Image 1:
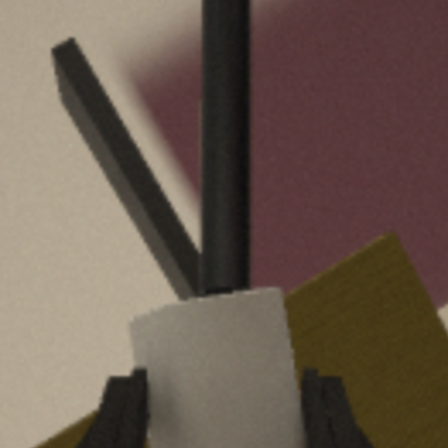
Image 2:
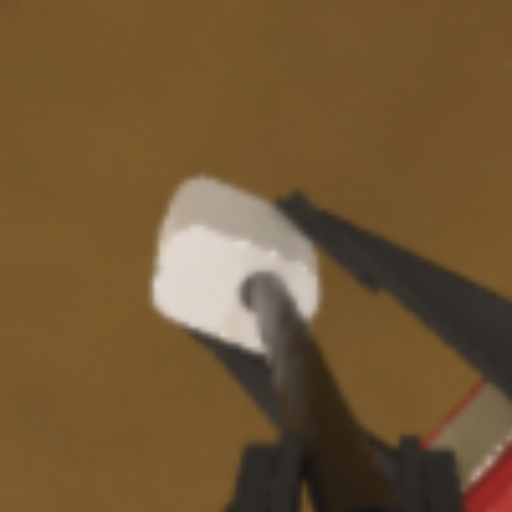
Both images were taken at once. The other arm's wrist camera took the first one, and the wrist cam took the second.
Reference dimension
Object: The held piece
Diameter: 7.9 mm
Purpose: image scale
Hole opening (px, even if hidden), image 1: (217,300)
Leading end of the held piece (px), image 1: (225,292)
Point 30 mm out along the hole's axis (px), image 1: (184,106)
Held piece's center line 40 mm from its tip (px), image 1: (226,38)
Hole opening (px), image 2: (260,293)
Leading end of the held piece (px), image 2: (268,292)
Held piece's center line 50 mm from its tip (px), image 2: (290,348)
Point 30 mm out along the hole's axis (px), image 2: (264,357)
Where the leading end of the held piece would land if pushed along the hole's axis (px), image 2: (267,290)
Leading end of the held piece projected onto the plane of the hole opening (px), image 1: (226,298)

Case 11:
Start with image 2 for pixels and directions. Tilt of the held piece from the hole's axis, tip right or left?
Left

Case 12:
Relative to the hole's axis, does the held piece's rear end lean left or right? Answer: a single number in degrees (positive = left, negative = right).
-3.0

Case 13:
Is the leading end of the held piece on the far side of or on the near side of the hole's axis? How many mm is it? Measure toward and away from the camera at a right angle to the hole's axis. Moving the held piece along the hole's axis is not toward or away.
Near side, 0.5 mm

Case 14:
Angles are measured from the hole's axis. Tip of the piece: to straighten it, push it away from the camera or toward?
Toward

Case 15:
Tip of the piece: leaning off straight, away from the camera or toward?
Away
